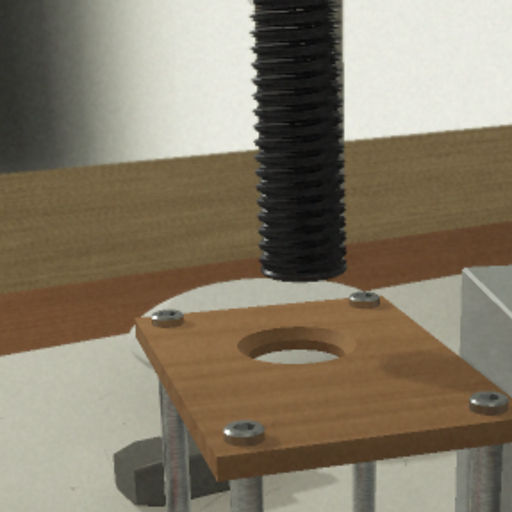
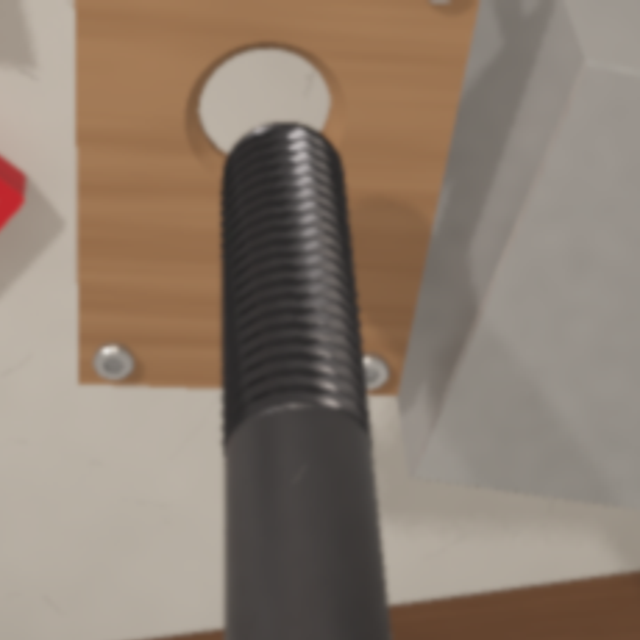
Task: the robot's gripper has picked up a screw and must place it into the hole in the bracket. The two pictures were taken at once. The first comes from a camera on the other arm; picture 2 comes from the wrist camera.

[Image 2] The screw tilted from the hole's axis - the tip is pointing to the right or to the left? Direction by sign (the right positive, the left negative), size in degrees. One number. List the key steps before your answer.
Tip at (282, 175)
50 mm back along its center line: (296, 438)
If it were straight, that would be at (305, 438)
The difference has a component of 8.3 px to the left
At about 9.52 px/mm, that's 8.3 / 9.52 = 0.9 mm
Its back end leans asin(0.9 / 50) = 1° that way, so its tip points to the right
Final answer: 1
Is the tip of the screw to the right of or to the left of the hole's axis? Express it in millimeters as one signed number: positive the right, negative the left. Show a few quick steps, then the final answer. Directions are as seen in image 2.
Tip at (282, 175), hole at (265, 119)
Gap along the axis ≈ 13.4 mm
Pushed straight in, it lands at (277, 119)
Its miss has a component of 11.7 px to the right
Scale that way ≈ 7.54 px/mm
Offset = 11.7 / 7.54 = 1.6 mm
Final answer: 1.6
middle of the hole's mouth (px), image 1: (297, 344)
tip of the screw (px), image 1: (303, 271)
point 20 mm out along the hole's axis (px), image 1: (294, 235)
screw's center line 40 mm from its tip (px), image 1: (295, 37)
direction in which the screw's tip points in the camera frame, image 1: [0.02, 0.93, 0.38]
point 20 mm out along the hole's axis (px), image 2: (272, 205)
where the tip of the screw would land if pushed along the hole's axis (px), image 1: (304, 343)
